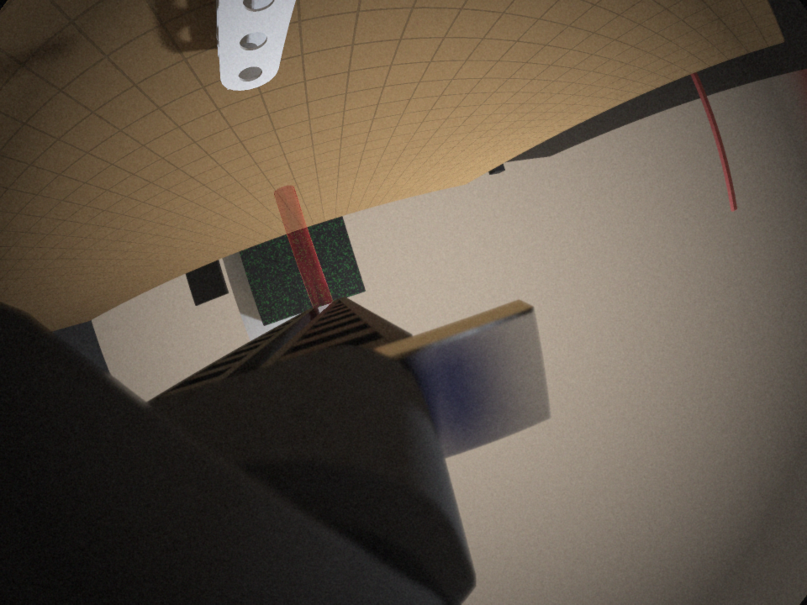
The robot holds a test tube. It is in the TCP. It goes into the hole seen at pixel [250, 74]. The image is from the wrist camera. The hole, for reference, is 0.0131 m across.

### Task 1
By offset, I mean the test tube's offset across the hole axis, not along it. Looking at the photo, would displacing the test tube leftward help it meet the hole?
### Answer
Yes

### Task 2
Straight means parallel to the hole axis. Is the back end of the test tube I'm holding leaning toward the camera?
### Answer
No.

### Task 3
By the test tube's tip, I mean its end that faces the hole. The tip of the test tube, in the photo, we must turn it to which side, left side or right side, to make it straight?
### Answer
right

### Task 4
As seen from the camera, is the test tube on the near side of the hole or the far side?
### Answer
near

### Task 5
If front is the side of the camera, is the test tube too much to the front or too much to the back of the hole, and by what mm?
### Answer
Too much to the front, 9.0 mm.
